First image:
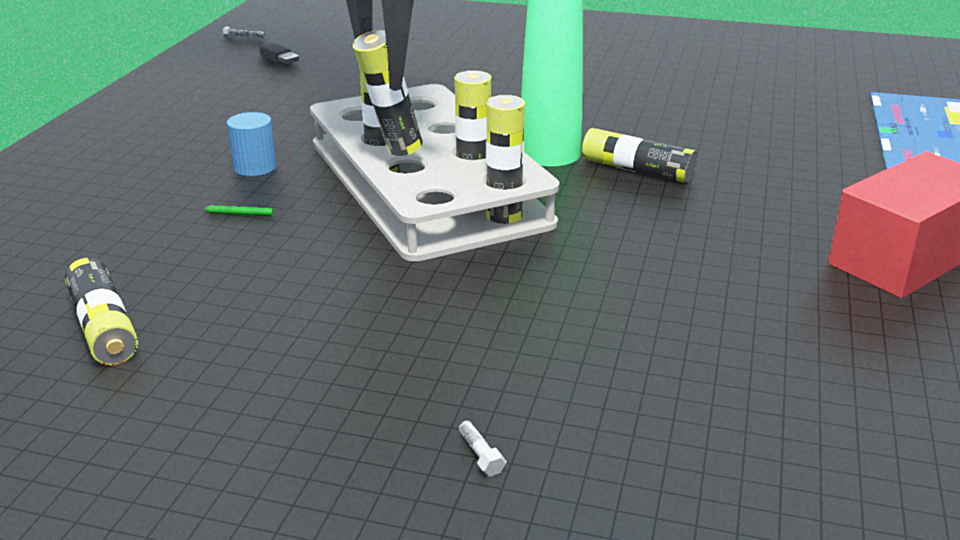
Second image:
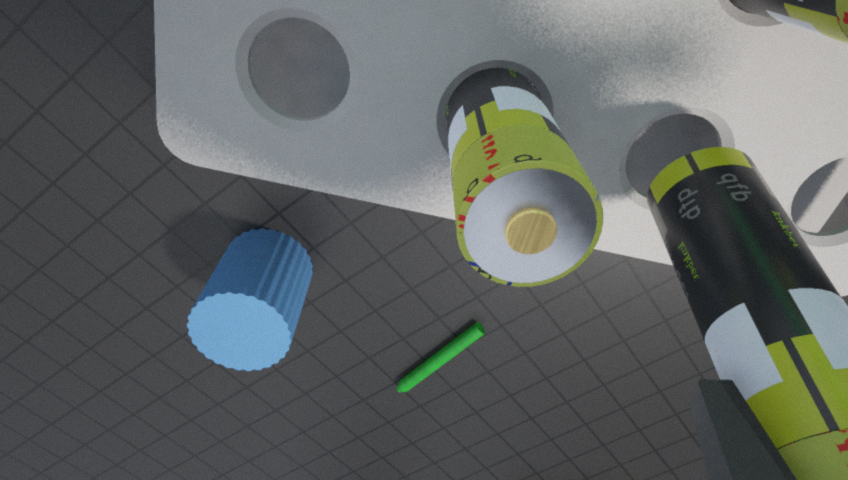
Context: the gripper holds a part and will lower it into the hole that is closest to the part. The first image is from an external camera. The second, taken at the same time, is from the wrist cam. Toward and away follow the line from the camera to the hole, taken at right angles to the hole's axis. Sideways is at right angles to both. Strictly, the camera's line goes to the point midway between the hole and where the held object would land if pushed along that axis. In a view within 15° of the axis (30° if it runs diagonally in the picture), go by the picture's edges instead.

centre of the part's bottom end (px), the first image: (405, 145)
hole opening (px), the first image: (406, 164)
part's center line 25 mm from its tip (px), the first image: (394, 109)
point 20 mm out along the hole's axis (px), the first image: (405, 132)
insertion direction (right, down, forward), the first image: [0.00, 0.86, 0.51]
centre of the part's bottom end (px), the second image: (699, 186)
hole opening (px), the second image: (676, 162)
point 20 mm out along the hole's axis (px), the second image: (716, 203)
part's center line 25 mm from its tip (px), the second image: (748, 281)
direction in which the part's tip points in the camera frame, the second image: [-0.01, -0.74, 0.67]
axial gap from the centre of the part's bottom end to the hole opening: 12.1 mm
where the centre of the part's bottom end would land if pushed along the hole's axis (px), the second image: (676, 162)
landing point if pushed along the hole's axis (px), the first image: (406, 164)
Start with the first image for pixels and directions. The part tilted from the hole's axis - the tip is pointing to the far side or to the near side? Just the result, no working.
far side
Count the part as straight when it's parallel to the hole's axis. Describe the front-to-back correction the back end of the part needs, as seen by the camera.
Leaning away from the camera
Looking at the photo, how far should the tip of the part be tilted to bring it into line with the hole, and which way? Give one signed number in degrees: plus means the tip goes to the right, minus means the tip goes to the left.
-13°
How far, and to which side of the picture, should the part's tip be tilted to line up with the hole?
13° to the left
